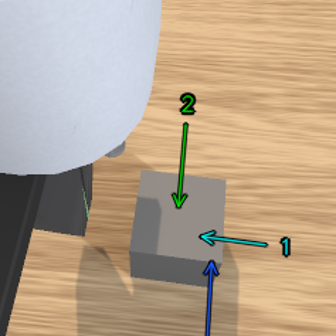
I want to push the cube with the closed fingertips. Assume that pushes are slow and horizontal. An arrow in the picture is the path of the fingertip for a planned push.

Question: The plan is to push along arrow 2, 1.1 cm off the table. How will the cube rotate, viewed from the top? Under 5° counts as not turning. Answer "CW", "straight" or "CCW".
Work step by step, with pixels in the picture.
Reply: The push goes from [185, 124] to [178, 206].
In the picture, it goes mostly down.
The center of mass is at [176, 230].
The push's line passes through the center of mass.
Pushing down, through the center of mass, slides it with almost no turn.
Answer: straight
